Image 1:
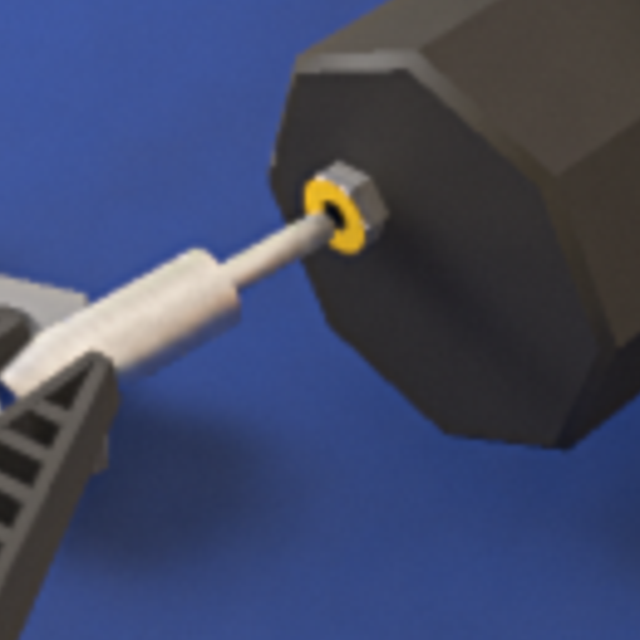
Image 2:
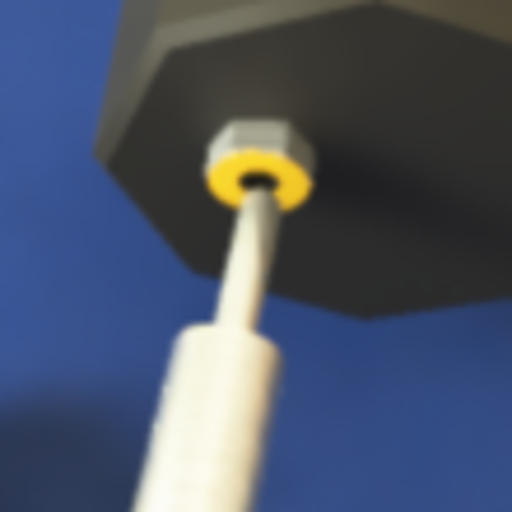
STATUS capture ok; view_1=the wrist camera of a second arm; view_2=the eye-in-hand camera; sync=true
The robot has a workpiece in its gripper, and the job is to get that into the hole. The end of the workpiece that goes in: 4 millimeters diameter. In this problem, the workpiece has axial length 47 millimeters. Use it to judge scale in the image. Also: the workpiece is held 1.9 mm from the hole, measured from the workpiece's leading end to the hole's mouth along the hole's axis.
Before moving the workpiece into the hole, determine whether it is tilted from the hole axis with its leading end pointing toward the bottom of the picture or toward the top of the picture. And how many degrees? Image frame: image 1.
Down, 3°

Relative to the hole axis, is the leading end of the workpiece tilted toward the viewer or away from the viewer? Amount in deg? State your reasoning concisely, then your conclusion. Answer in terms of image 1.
If it were straight, the workpiece would be seen about 57° from end-on
It's seen about 61° from end-on
Its rear end leans 61 - 57 = 4° away from the viewer, so its leading end points toward the viewer
Answer: Toward, 4°
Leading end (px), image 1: (327, 224)
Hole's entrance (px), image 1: (334, 215)
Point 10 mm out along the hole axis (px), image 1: (277, 253)
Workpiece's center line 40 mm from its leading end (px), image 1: (63, 373)
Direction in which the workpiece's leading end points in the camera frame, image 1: [0.71, -0.51, 0.49]
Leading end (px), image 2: (264, 197)
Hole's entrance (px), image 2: (258, 182)
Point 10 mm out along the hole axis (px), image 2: (249, 266)
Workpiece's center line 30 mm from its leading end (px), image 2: (203, 476)
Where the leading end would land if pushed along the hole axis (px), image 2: (265, 182)
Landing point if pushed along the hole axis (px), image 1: (338, 217)
